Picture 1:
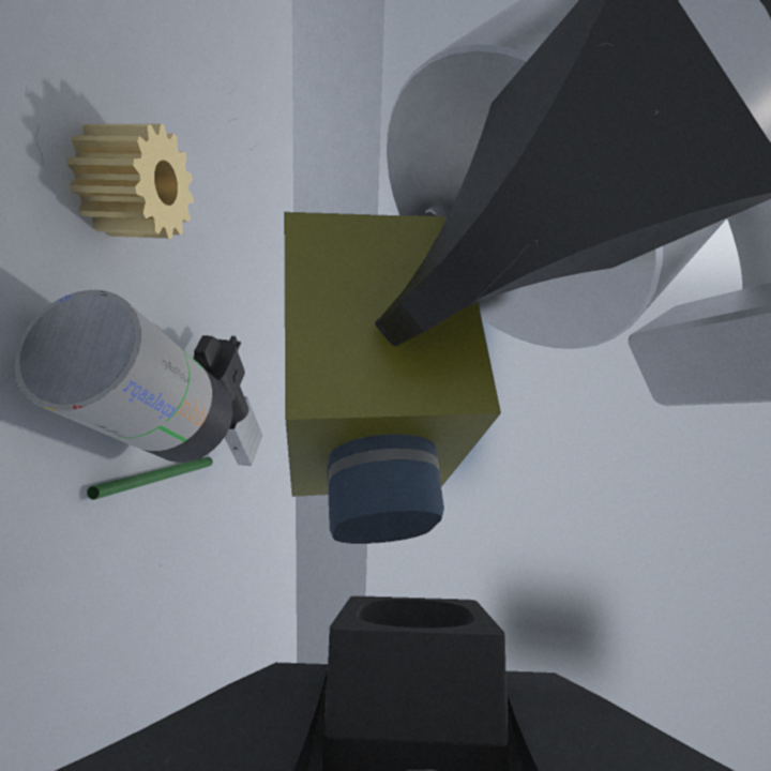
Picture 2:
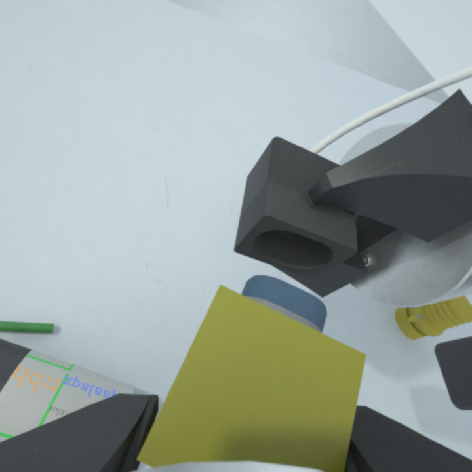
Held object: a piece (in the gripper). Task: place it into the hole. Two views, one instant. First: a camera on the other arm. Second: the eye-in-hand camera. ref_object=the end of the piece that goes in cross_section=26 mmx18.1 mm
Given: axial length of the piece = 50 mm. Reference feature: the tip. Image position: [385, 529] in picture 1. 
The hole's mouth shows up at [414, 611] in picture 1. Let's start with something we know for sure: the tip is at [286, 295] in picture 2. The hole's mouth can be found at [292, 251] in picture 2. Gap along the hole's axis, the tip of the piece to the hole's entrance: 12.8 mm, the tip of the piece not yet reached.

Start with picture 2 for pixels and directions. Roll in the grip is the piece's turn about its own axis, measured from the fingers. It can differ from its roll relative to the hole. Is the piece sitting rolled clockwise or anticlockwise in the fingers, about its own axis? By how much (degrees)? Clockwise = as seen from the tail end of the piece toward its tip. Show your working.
Across its tip, its midline runs from [250, 278] to [322, 312]
Square in the fingers, that would run from [249, 281] to [325, 310]
So it's rolled about 12° clockwise
Answer: clockwise, 12°
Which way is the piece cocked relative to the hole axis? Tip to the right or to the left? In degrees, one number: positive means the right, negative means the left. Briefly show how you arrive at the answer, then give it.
Tip at [286, 295]
30 mm back along its center line: [251, 396]
If it were straight, that would be at [279, 404]
The difference has a component of 28.6 px to the left
At about 3.92 px/mm, that's 28.6 / 3.92 = 7.3 mm
Its tail end leans asin(7.3 / 30) = 14° that way, so its tip points to the right
Answer: 14
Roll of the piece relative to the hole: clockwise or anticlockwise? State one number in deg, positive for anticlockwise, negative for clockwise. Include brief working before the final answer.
Across its tip, its midline runs from [250, 278] to [322, 312]
Matched to the hole, that would run from [252, 276] to [319, 314]
So it's rolled about 10° anticlockwise
Answer: 10
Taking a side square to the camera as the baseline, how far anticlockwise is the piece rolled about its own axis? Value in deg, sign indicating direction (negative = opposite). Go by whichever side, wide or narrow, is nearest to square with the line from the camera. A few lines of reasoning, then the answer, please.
Across its tip, its midline runs from [250, 278] to [322, 312]
Square to the camera, that would run from [249, 281] to [325, 310]
So it's rolled about 12° clockwise
Answer: -12
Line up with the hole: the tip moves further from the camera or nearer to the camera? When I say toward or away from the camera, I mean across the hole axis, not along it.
nearer
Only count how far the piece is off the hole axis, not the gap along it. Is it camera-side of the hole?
No.
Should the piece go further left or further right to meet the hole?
right
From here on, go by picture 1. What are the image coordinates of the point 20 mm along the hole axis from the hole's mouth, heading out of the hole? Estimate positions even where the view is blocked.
[416, 486]
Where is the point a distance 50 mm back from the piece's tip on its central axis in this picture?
[363, 286]
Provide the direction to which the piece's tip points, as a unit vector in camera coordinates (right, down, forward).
[0.09, 0.89, -0.45]
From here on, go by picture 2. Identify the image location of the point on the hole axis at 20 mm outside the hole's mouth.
[288, 311]
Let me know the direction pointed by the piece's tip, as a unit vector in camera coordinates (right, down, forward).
[0.39, -0.78, 0.49]
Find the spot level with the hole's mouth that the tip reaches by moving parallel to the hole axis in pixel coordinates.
[289, 259]
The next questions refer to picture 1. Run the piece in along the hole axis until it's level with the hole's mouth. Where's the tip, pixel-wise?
[383, 612]
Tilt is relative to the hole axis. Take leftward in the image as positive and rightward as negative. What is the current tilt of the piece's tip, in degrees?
-7°
